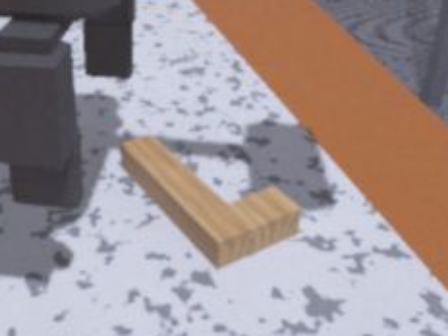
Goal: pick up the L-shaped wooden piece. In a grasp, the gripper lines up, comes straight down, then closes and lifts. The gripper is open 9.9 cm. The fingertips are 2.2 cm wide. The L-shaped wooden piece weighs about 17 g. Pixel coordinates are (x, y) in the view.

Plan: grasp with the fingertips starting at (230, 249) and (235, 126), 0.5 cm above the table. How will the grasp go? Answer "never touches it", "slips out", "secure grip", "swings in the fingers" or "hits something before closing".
hits something before closing
